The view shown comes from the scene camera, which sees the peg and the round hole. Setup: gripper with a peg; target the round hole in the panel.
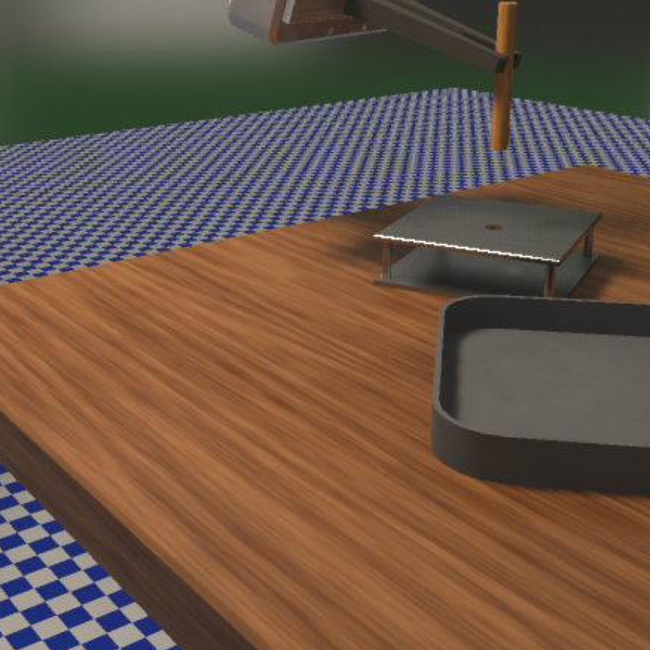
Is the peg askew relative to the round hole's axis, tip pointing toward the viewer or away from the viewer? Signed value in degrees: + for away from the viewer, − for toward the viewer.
+2
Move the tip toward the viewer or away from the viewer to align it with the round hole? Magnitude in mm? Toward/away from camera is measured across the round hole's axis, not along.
Can't tell exactly from this view: somewhere between 4.0 mm toward and 9.0 mm away. I'd look again from closer, or from another side.
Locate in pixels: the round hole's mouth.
(494, 227)
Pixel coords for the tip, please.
(499, 148)
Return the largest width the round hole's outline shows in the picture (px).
18 px
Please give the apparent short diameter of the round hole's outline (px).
5 px
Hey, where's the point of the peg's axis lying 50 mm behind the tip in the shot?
(504, 54)
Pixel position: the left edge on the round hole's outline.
(484, 227)
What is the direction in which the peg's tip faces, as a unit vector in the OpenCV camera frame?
[0.00, 0.95, 0.30]
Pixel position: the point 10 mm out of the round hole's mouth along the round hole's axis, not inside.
(494, 209)
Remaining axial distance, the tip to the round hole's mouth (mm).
44.0 mm
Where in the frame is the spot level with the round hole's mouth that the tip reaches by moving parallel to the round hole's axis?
(495, 227)
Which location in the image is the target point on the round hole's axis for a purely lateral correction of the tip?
(497, 148)
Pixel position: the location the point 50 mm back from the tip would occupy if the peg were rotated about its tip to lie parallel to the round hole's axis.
(503, 54)
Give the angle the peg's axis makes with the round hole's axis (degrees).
2°
